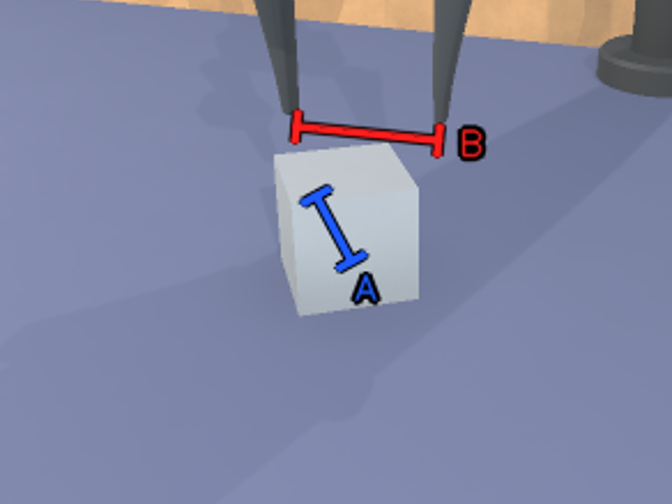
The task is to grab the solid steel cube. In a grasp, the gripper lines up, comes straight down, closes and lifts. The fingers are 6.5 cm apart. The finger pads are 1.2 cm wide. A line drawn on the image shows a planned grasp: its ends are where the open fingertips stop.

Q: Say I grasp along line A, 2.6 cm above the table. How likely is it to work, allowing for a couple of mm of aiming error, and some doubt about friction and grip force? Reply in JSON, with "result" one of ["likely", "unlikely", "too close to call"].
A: {"result": "likely"}
